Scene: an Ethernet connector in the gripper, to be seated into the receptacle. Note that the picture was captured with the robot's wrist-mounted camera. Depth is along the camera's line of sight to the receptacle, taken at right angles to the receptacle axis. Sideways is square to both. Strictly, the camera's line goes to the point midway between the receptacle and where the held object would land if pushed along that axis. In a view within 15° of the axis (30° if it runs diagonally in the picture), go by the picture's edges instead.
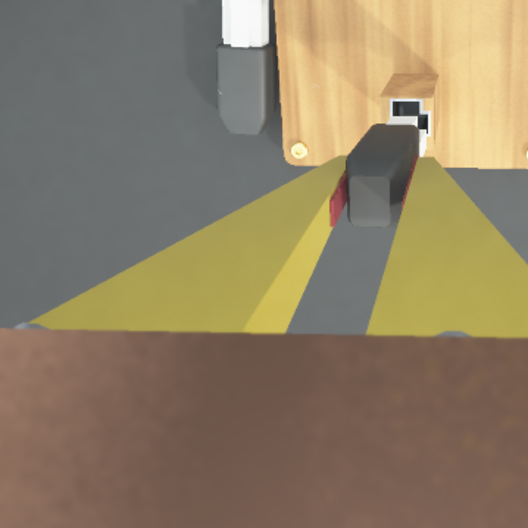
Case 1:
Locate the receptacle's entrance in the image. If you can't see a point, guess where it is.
(406, 123)
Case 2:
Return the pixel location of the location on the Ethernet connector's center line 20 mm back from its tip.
(391, 162)
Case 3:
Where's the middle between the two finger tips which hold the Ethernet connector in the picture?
(387, 165)
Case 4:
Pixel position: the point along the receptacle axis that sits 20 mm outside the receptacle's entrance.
(396, 148)
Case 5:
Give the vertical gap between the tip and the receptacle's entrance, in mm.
6.8
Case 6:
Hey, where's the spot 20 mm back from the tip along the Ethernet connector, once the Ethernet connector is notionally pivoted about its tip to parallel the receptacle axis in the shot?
(395, 166)
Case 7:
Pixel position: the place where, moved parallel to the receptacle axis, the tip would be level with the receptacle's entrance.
(407, 129)
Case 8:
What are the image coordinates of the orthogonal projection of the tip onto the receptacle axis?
(403, 131)
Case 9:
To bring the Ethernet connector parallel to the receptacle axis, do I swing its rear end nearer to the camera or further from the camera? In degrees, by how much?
2 degrees further
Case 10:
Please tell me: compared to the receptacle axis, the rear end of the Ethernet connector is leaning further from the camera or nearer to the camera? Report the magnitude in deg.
2 degrees nearer
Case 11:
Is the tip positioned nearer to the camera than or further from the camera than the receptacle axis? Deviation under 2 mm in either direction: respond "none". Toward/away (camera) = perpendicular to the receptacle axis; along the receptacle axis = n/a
none
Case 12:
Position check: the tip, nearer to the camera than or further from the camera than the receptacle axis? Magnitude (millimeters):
1.5 mm further
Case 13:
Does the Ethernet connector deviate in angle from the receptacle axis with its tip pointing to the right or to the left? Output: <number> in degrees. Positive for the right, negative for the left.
+3
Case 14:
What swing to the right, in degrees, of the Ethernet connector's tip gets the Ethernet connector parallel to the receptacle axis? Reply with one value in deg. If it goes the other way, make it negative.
-3
